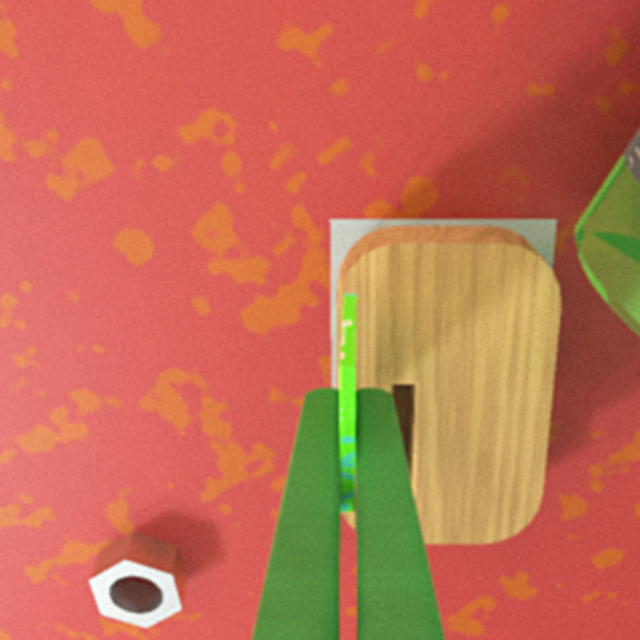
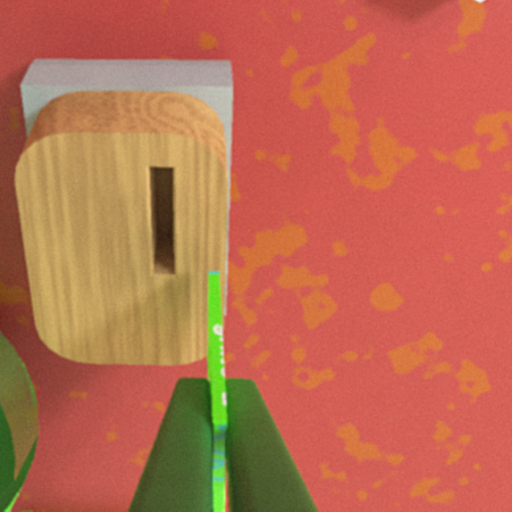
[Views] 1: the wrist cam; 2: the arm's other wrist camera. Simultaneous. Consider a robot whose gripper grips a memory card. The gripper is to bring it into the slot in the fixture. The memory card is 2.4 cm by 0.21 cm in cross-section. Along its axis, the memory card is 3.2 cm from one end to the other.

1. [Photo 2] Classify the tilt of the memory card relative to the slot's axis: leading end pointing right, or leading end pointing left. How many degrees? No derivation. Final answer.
left, 1°
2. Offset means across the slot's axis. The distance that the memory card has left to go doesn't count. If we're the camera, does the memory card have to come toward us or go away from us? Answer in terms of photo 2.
toward us
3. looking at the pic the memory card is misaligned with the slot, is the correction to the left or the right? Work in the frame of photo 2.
to the left
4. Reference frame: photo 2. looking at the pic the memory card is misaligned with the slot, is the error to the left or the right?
to the right
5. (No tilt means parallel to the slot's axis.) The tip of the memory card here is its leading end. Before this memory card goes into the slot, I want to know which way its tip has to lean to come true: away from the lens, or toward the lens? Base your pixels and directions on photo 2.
Toward the lens
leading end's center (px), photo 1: x=350, y=358
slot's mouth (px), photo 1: x=402, y=449
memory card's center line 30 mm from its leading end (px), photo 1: x=347, y=436
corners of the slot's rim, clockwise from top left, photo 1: x=392, y=384, x=416, y=384, x=412, y=510, x=389, y=510
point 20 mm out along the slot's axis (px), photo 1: x=408, y=499
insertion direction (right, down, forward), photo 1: [0.00, -0.41, 0.91]
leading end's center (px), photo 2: x=213, y=318
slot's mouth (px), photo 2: x=162, y=224
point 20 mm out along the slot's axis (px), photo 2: x=155, y=306
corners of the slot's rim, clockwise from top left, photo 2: x=148, y=168, x=172, y=168, x=174, y=276, x=152, y=275
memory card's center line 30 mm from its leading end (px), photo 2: x=218, y=464
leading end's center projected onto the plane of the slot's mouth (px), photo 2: x=212, y=300
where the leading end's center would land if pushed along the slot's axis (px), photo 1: x=350, y=350
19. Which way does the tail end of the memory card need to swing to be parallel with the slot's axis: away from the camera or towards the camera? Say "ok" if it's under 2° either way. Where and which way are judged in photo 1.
towards
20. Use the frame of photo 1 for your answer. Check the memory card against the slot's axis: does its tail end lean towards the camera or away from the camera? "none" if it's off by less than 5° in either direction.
none
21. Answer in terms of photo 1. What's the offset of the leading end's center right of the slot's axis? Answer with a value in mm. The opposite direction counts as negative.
-8
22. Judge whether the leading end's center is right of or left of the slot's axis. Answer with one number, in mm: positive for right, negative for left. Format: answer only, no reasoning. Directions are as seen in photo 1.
-8
